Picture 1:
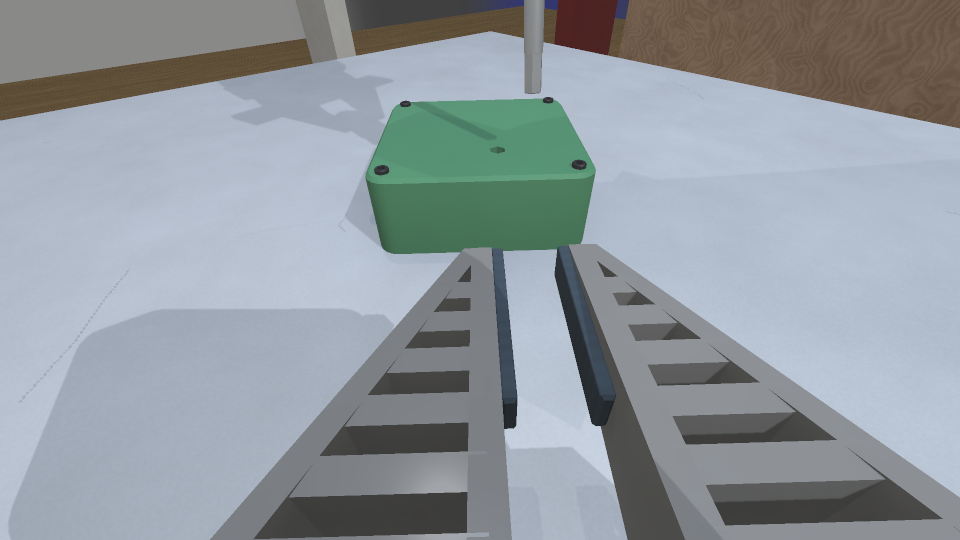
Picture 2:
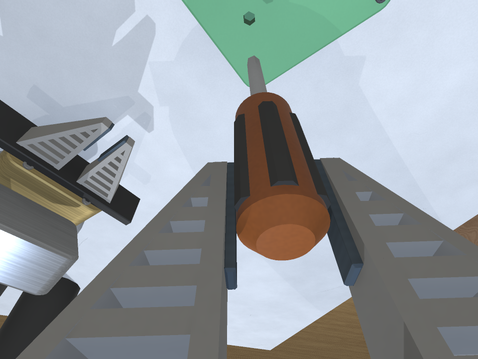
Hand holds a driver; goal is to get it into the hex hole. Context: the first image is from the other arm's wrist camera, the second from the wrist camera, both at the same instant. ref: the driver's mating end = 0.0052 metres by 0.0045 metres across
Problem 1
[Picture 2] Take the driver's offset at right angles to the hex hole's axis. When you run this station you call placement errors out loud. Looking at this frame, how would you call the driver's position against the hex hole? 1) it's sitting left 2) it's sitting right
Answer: 2
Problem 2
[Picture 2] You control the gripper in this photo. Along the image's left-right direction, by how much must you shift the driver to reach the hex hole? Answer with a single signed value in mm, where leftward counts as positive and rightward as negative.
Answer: +2.7 mm
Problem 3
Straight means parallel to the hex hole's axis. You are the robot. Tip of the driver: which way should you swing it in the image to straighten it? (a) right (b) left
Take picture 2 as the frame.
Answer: a
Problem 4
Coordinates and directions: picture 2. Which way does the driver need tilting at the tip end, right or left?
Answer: Right
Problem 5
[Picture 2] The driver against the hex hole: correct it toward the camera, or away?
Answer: toward the camera
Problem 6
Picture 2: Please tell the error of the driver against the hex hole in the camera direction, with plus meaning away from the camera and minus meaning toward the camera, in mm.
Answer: +10.3 mm
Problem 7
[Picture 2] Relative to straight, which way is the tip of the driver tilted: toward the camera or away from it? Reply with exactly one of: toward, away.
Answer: away
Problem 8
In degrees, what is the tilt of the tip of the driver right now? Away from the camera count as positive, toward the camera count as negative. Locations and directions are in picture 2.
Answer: +6°
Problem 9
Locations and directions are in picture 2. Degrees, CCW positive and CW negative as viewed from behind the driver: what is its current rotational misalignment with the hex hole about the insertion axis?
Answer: -13°
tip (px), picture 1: (532, 92)
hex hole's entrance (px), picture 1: (497, 149)
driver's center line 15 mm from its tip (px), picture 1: (533, 31)
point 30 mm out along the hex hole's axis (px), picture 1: (498, 45)
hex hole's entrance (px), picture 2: (249, 18)
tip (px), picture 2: (253, 62)
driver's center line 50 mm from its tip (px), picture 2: (263, 122)
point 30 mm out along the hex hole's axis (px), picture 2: (246, 45)
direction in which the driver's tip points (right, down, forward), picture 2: [-0.02, -0.64, 0.77]
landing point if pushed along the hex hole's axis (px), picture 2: (253, 44)
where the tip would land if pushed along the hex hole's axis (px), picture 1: (528, 154)
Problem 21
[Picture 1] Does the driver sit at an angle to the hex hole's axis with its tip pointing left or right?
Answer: right
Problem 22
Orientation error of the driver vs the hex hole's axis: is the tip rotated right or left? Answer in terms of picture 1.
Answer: right
